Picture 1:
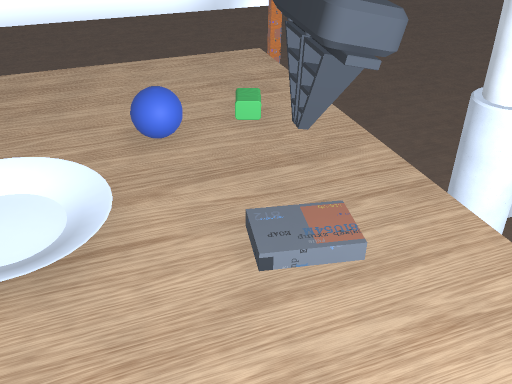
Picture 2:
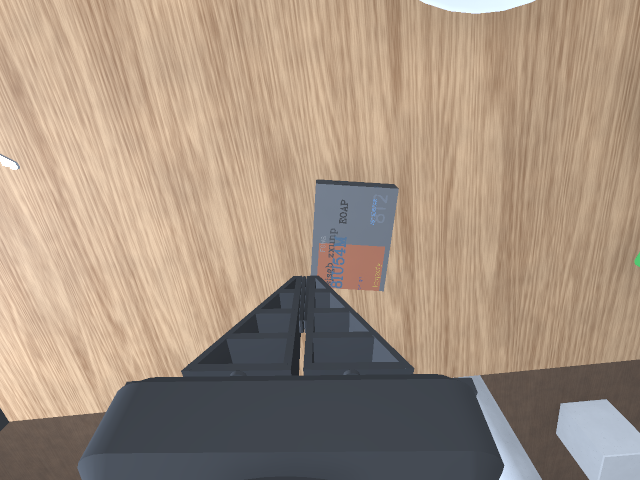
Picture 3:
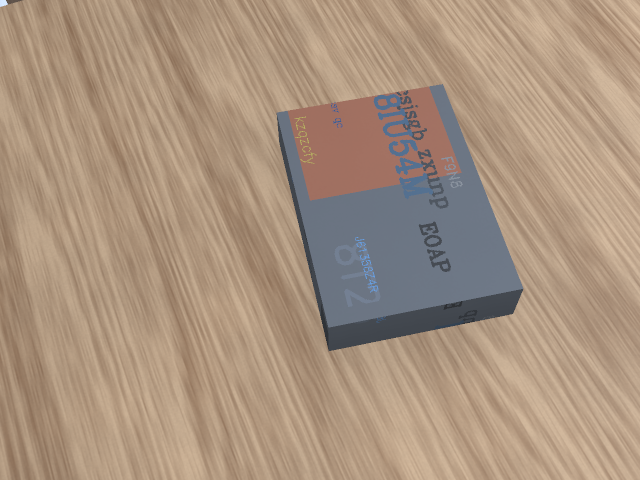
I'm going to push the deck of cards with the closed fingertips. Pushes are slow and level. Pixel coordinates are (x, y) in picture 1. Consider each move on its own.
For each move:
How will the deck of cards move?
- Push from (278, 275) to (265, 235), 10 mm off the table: It slides, and turns clockwise by about 35° (seen from above).
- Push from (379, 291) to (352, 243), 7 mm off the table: It slides, and turns counterclockwise by about 20° (seen from above).
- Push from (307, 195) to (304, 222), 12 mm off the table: It slides along with almost no turn.
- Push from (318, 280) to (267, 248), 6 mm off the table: It slides, and turns clockwise by about 35° (seen from above).
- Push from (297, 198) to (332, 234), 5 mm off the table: It slides, and turns clockwise by about 40° (seen from above).
